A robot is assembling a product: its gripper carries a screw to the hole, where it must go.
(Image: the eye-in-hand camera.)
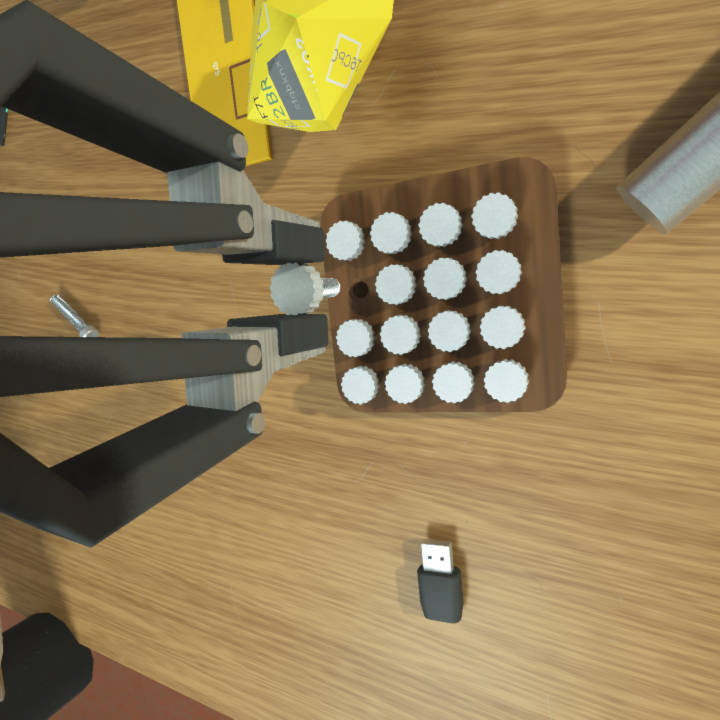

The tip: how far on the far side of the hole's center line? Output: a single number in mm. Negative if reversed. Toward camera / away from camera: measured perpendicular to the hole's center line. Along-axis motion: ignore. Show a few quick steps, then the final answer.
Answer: Tip at [332, 287], hole at [359, 289]
Gap along the axis ≈ 43.0 mm
Pushed straight in, it lands at [382, 286]
Its miss has a component of 23.8 px to the near side
Scale that way ≈ 2.34 px/mm
Offset = 23.8 / 2.34 = 10.2 mm
=> -10.2

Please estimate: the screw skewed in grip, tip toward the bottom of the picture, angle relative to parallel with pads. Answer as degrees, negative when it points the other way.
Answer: -1

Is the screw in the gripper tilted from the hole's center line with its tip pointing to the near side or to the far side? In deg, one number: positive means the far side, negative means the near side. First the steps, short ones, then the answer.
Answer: If it were straight, the screw would be seen about 27° from end-on
It's seen about 29° from end-on
Its rear end leans 29 - 27 = 2° to the far side, so its tip points to the near side
=> -2
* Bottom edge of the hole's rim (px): [359, 298]
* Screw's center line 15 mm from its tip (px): [306, 288]
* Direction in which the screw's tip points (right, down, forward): [0.43, -0.15, 0.89]
